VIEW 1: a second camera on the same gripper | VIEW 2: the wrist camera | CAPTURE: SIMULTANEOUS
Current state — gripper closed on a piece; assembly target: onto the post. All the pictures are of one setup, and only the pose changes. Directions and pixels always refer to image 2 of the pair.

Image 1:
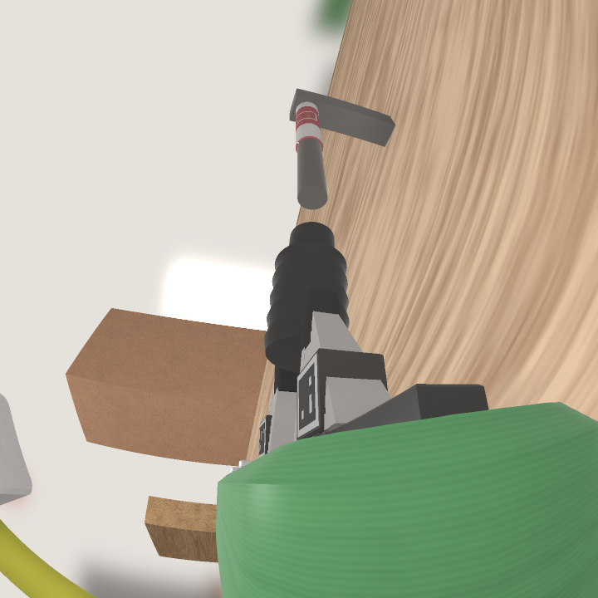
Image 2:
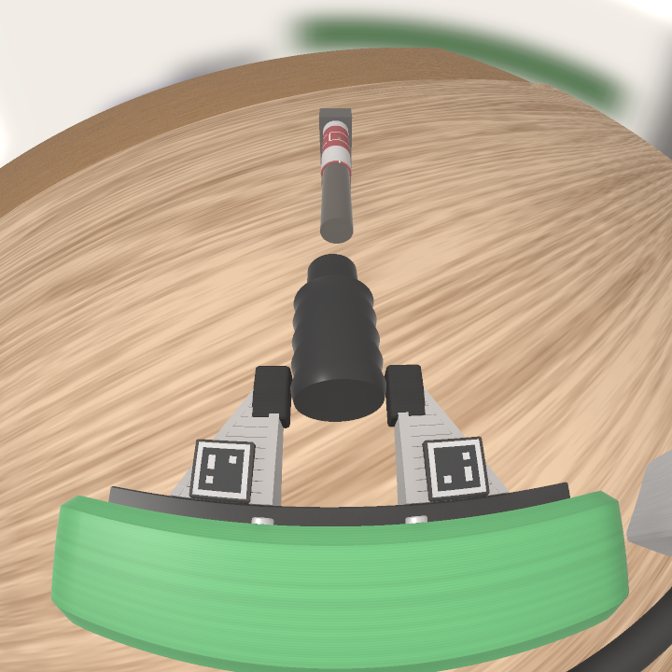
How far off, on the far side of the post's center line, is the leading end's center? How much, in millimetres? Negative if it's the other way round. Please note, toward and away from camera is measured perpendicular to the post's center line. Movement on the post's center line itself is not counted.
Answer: -1
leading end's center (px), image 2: (332, 272)
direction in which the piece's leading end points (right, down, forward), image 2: [-0.04, -0.78, 0.63]

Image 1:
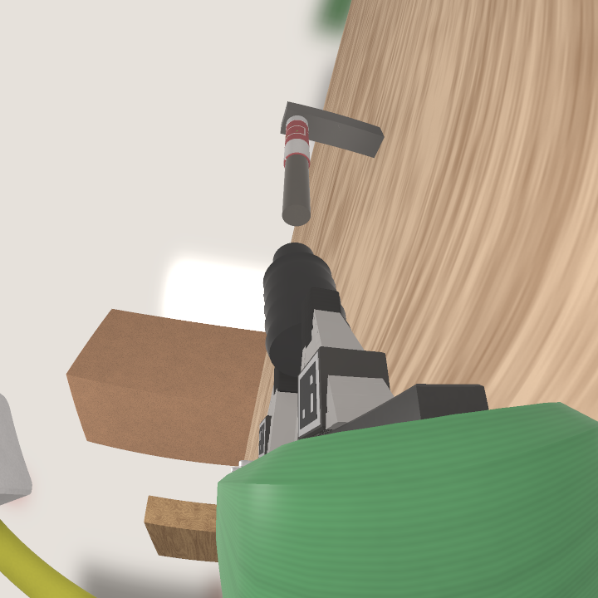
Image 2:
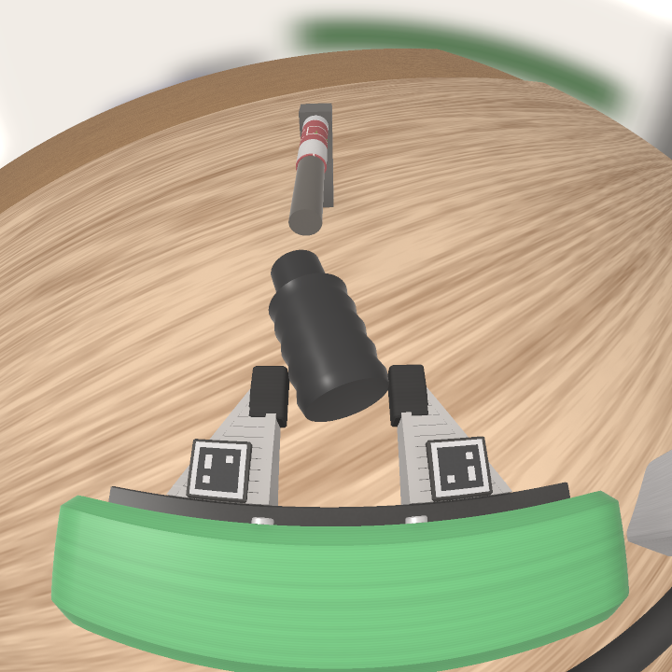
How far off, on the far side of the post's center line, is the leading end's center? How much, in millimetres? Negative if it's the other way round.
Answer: 0
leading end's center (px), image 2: (295, 268)
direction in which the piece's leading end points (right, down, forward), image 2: [-0.33, -0.79, 0.52]

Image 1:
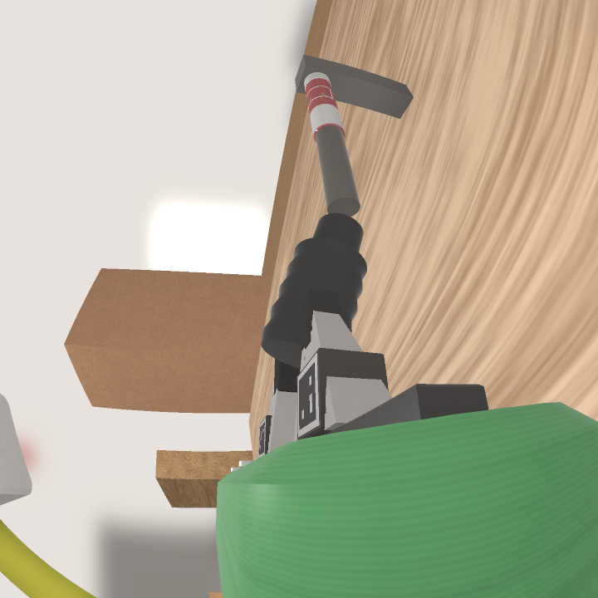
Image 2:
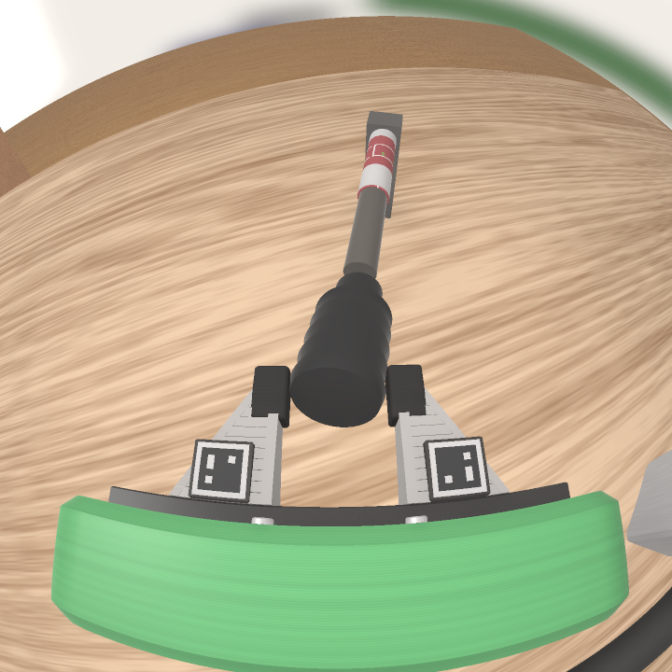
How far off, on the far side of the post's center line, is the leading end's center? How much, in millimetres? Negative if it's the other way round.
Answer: -4
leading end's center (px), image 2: (358, 292)
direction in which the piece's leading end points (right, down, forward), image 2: [0.17, -0.64, 0.75]
